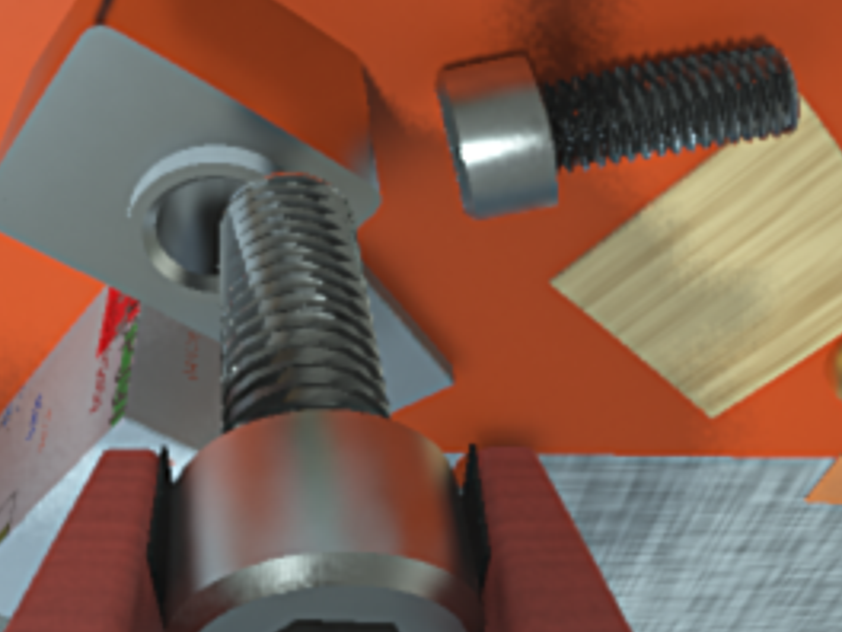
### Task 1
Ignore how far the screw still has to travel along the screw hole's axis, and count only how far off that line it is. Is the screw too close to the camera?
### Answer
Yes.
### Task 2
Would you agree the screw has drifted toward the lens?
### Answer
Yes
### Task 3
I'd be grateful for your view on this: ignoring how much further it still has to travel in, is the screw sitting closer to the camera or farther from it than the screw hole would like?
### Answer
closer
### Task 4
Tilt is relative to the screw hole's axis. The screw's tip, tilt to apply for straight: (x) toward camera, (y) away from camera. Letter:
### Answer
x
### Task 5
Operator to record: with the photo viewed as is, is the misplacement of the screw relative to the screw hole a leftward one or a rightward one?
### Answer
Rightward
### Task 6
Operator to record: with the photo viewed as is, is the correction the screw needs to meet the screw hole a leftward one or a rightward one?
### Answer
Leftward
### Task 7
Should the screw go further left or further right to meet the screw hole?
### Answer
left
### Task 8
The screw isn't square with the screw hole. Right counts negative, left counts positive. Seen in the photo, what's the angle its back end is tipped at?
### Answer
-2.7°
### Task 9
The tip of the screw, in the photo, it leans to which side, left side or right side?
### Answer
left
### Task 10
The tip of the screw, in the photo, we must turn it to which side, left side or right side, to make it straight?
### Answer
right
